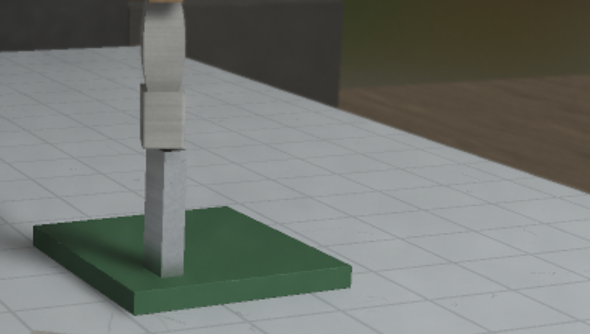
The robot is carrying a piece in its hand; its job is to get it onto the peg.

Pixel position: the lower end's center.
x=161, y=143
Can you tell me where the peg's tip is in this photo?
x=166, y=147
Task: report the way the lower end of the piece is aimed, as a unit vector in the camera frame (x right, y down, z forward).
[0.00, 0.98, 0.22]
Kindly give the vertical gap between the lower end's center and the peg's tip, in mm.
1
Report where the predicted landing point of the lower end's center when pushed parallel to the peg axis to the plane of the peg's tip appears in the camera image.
x=161, y=147
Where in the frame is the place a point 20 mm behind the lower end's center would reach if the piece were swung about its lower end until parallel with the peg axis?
x=163, y=71
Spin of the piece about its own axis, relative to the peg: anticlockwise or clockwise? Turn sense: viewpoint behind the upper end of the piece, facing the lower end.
clockwise
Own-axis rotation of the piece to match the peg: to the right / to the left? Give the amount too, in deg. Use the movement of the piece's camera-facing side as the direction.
23° right
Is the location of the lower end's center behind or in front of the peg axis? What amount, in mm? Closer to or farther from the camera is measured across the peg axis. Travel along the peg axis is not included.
1 mm in front
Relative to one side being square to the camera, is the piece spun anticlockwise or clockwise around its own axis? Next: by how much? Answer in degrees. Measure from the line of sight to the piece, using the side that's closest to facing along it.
4° anticlockwise
